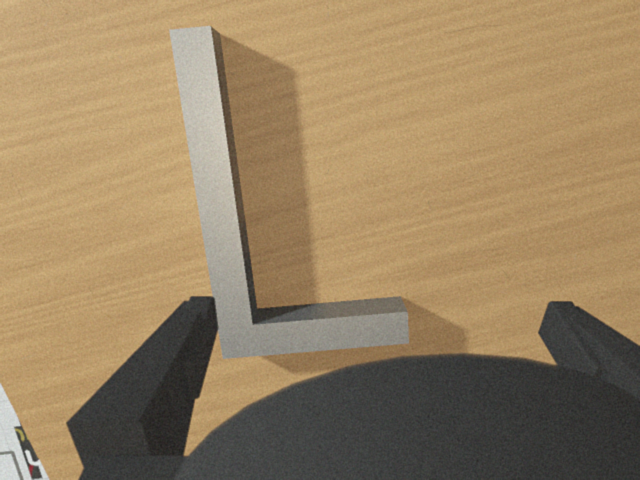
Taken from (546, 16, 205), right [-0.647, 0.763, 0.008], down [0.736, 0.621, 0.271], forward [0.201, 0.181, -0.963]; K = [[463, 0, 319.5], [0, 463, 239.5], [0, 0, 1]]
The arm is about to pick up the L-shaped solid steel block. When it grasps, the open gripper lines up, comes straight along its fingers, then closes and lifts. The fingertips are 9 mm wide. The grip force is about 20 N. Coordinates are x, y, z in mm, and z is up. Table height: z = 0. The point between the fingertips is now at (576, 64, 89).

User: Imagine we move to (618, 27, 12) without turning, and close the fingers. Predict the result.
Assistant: It's held firmly, and lifts cleanly.

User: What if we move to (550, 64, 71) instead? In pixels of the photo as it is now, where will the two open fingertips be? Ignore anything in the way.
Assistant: (282, 225) and (577, 230)

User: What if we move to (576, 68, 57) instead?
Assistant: (245, 279) and (505, 283)

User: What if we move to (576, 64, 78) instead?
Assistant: (224, 296) and (524, 300)

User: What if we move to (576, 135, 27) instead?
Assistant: (378, 348) and (584, 351)
